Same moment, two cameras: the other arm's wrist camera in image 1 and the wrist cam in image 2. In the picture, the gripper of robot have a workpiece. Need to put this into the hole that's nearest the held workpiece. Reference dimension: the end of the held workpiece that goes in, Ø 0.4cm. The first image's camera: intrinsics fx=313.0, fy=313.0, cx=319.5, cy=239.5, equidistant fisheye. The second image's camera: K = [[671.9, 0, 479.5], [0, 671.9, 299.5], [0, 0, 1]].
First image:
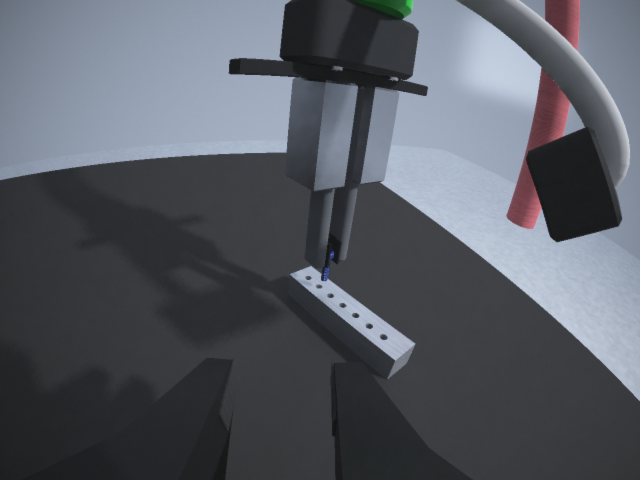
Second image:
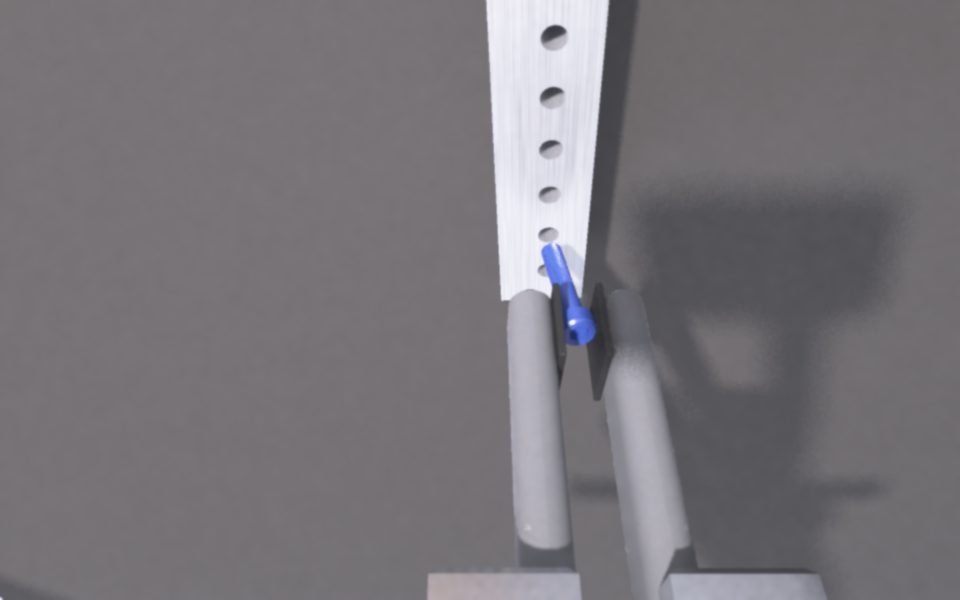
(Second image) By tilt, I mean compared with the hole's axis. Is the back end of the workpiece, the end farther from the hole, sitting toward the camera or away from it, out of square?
Toward the camera
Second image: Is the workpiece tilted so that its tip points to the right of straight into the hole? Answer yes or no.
no
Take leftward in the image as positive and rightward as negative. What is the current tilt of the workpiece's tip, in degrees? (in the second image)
8°
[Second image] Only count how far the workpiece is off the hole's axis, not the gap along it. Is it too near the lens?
Yes
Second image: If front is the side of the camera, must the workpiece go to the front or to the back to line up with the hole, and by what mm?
To the back, 3.2 mm.
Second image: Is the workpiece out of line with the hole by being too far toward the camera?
Yes
